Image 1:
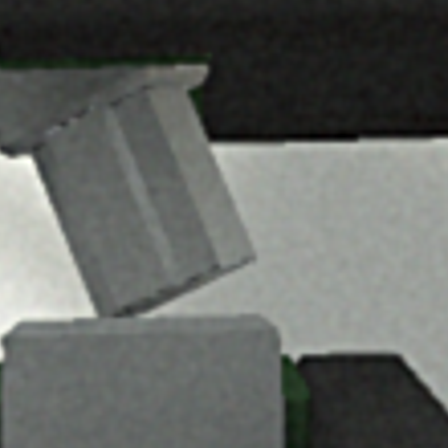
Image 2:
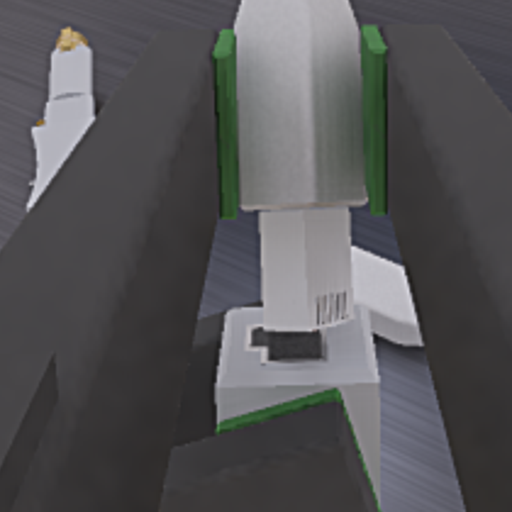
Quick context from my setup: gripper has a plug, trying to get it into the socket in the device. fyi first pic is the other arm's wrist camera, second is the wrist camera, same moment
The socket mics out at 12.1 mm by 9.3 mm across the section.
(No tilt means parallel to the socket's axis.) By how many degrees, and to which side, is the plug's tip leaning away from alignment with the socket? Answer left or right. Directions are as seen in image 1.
21 degrees, right
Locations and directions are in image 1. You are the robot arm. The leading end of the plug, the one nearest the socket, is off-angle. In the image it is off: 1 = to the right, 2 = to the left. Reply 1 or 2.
1
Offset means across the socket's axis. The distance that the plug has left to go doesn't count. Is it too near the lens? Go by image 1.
No
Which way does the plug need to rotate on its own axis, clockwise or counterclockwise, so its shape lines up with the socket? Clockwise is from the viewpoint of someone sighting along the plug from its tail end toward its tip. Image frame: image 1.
counterclockwise
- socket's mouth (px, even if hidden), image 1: (141,330)
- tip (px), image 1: (179,292)
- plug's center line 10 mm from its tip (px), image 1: (130,175)
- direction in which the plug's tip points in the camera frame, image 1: [0.38, 0.92, -0.09]
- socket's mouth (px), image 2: (294,336)
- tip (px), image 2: (310,325)
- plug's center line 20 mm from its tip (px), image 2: (303,169)
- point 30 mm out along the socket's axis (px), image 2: (288,118)
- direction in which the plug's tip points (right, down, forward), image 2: [0.04, 0.99, -0.13]
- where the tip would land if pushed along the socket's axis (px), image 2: (310,347)
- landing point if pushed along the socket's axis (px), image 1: (180,332)
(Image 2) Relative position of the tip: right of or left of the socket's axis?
right
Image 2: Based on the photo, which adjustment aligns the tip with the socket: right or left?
left
